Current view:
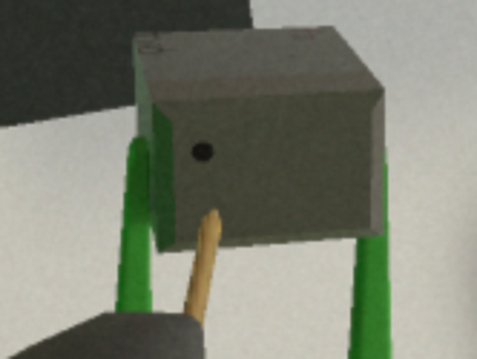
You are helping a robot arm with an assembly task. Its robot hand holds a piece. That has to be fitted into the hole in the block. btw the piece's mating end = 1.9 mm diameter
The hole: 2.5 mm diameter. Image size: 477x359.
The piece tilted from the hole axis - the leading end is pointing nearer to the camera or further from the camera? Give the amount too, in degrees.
nearer, 2 deg

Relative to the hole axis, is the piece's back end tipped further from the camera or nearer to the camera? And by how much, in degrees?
further, 2 deg

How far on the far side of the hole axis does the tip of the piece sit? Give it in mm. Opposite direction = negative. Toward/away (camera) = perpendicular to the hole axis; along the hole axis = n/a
-3.3
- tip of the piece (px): [214, 209]
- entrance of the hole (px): [202, 152]
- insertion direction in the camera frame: [-0.27, -0.30, 0.91]
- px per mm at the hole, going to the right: 9.1
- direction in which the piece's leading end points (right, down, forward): [-0.06, -0.40, 0.91]
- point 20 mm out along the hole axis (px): [226, 218]

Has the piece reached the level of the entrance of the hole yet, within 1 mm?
no
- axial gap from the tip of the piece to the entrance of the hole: 24.8 mm
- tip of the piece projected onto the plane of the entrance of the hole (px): [187, 128]
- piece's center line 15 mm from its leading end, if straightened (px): [236, 274]
